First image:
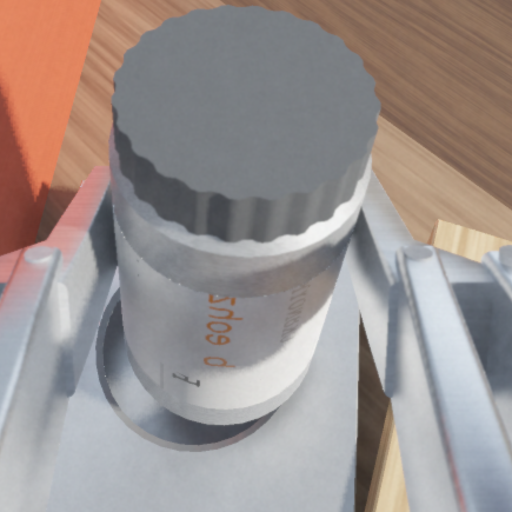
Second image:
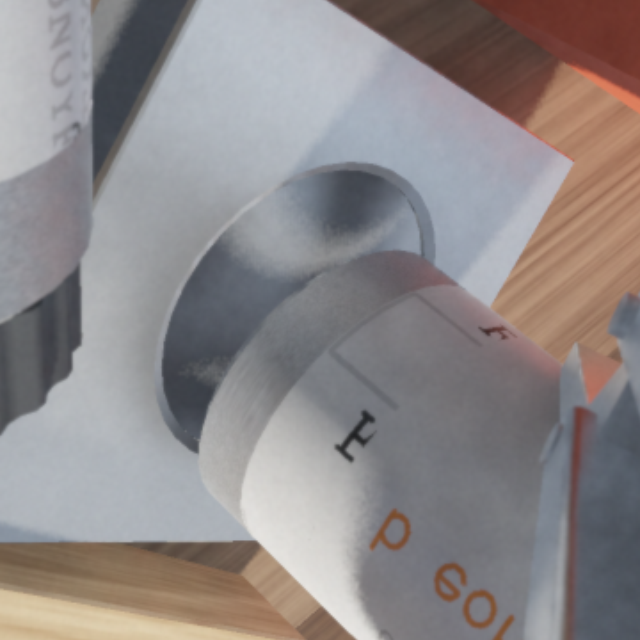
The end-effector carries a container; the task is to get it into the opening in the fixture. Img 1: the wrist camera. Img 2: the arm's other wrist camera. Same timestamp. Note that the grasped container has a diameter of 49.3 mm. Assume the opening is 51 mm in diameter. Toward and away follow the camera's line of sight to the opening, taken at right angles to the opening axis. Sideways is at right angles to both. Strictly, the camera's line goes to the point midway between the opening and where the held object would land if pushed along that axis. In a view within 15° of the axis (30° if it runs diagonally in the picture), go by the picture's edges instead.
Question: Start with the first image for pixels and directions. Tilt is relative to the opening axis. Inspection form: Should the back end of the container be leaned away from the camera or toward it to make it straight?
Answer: The back end should be leaned 5° toward the camera.
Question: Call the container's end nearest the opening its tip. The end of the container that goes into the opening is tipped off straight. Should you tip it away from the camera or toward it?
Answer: away
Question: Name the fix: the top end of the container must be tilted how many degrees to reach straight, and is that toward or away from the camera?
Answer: 5 degrees toward the camera
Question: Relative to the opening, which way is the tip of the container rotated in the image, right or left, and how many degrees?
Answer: Left, 5 degrees
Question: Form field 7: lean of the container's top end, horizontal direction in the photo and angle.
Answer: Right, 5°
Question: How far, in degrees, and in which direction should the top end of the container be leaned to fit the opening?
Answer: 5° to the left
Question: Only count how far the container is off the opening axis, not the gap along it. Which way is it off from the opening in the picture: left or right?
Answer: Right
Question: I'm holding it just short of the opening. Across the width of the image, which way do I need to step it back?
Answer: To the left.
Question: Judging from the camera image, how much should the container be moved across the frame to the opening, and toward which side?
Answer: 6.2 mm toward the left
